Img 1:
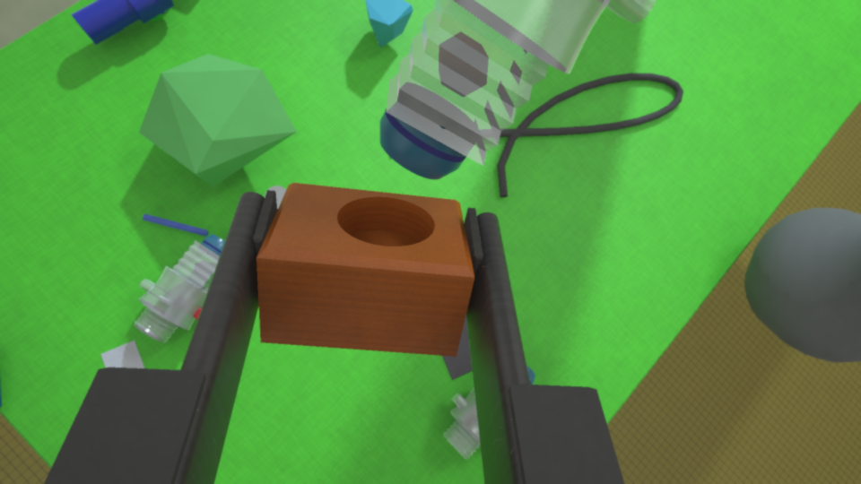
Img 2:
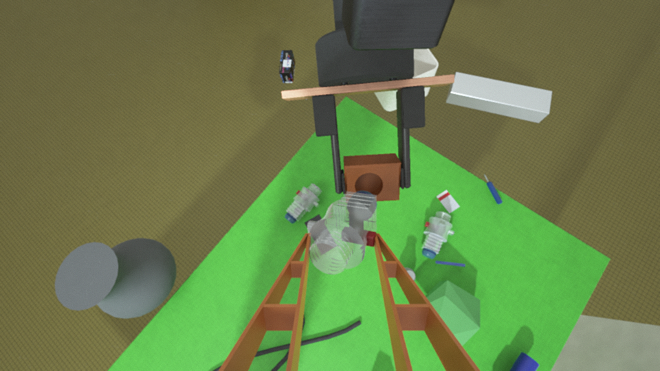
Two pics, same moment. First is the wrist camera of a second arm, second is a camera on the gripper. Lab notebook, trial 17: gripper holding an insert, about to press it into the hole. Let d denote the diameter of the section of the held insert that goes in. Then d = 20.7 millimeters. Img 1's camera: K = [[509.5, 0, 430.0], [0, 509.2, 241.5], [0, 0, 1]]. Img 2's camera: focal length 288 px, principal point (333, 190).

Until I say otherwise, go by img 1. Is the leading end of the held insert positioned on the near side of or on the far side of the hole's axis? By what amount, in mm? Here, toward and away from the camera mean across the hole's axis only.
far side, 5.9 mm

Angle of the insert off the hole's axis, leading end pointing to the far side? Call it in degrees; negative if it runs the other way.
-0.1

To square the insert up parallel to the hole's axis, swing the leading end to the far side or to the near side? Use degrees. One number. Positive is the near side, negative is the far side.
-0.1

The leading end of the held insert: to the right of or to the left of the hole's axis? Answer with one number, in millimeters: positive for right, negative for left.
+4.1

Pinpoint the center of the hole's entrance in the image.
(386, 219)

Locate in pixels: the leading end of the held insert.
(411, 156)

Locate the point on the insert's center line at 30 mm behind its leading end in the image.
(484, 38)

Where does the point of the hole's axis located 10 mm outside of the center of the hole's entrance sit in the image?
(390, 181)

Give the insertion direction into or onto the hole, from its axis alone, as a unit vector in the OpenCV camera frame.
[-0.14, 0.84, 0.52]

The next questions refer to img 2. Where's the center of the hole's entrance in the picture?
(368, 185)

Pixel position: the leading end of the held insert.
(365, 200)

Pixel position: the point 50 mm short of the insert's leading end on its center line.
(341, 236)

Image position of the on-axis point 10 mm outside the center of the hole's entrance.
(370, 191)

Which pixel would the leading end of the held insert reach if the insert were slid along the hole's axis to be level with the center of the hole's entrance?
(363, 192)

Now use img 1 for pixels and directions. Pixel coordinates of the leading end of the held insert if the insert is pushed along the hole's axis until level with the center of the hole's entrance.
(404, 210)
